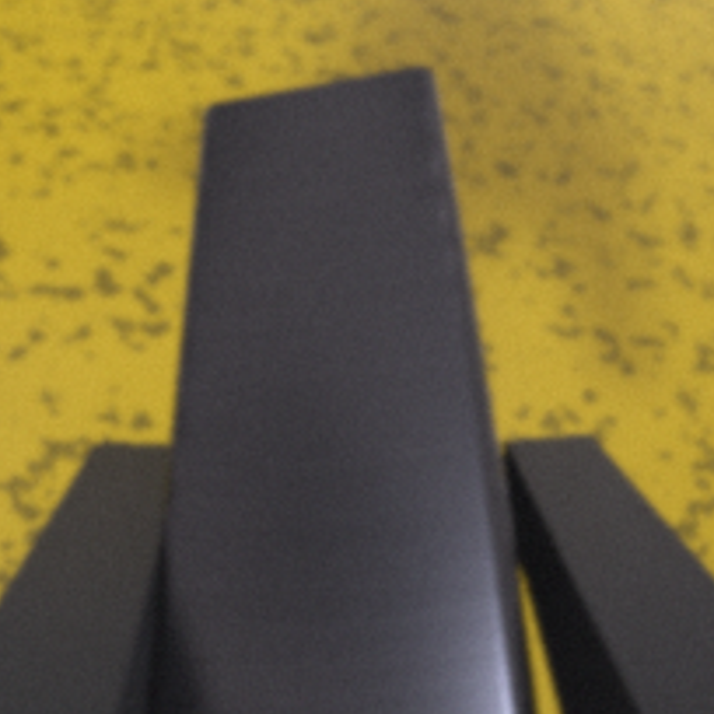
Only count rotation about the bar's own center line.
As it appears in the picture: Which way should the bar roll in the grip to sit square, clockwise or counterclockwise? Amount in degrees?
Clockwise, 13°
